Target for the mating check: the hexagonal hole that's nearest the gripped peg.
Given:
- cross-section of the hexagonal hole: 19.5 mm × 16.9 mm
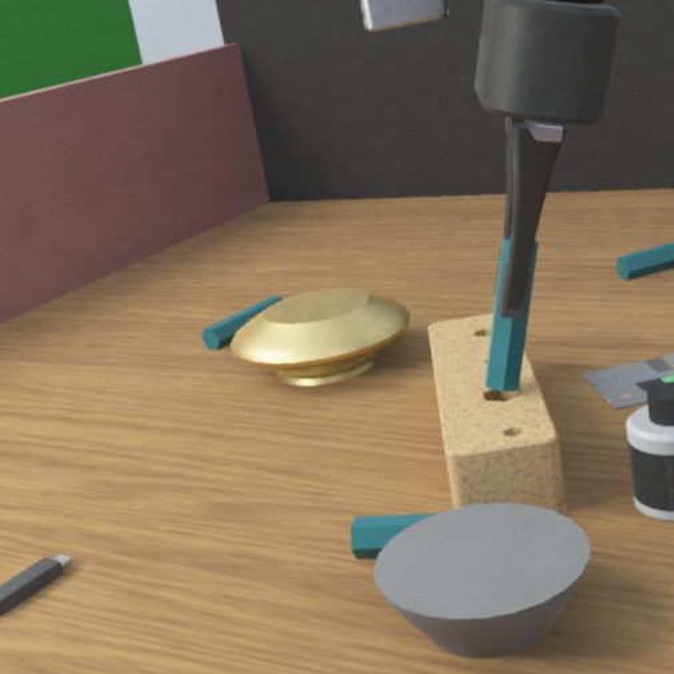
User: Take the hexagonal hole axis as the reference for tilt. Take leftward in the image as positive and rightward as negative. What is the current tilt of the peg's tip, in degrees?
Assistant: 15°

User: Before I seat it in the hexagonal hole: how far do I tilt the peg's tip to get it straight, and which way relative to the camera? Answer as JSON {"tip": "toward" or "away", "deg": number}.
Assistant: {"tip": "away", "deg": 7}
